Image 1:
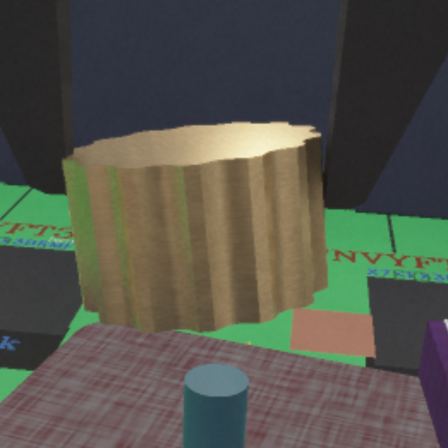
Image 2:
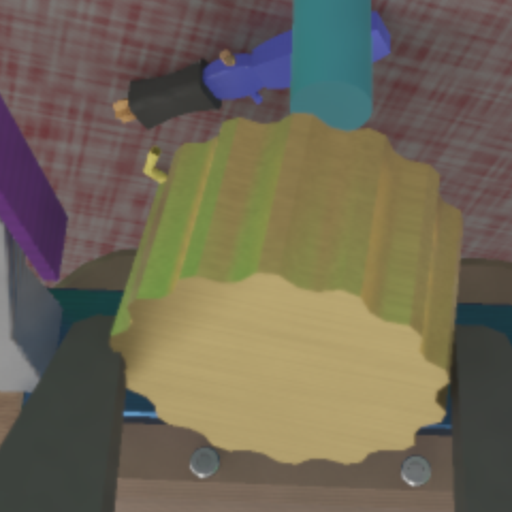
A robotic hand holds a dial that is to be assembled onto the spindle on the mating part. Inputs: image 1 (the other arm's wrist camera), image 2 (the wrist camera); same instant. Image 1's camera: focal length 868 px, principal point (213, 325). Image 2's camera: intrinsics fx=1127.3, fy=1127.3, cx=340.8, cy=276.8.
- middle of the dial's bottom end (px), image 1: (205, 289)
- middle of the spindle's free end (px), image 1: (216, 379)
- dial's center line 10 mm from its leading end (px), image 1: (197, 210)
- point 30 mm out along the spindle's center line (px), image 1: (227, 161)
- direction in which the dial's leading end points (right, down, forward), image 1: [0.09, 0.93, 0.35]
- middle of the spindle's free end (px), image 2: (331, 108)
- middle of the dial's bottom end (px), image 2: (309, 225)
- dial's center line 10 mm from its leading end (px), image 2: (293, 306)
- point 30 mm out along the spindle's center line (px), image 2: (327, 365)
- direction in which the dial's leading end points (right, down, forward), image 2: [0.13, -0.78, 0.61]
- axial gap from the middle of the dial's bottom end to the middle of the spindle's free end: 13.9 mm
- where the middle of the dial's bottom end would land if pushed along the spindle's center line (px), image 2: (312, 116)
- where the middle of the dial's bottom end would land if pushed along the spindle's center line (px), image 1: (201, 384)
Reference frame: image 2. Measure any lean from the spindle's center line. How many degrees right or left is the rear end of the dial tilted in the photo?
8° left.
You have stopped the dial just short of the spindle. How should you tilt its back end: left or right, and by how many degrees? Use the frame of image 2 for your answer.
Right, 8°
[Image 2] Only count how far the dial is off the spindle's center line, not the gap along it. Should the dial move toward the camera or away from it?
toward
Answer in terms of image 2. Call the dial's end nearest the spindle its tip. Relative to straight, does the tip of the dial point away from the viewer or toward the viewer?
away
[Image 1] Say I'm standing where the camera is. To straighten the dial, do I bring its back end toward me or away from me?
Toward
